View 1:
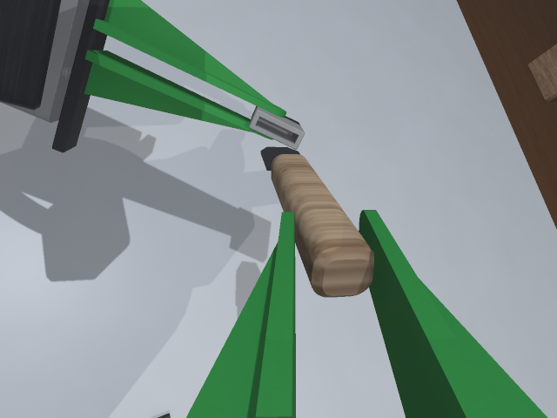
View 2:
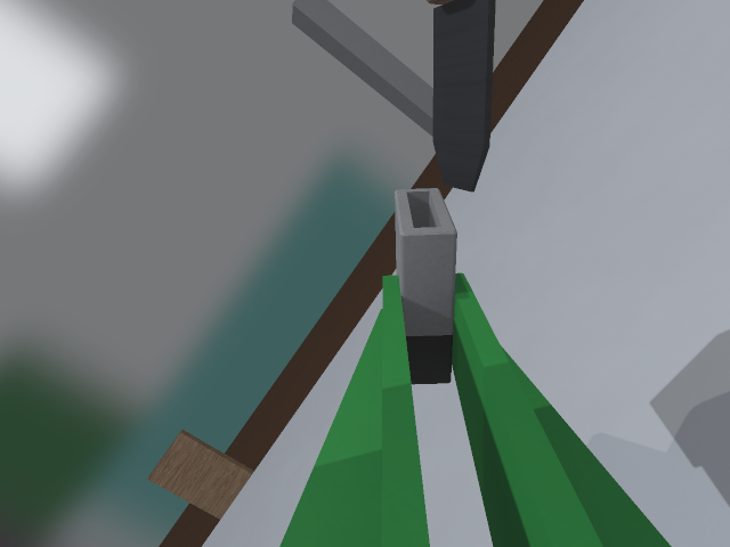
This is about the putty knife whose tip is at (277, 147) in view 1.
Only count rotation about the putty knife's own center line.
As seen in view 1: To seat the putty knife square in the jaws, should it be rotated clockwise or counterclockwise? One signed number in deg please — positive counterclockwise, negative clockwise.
5.7
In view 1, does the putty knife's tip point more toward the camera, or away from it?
away
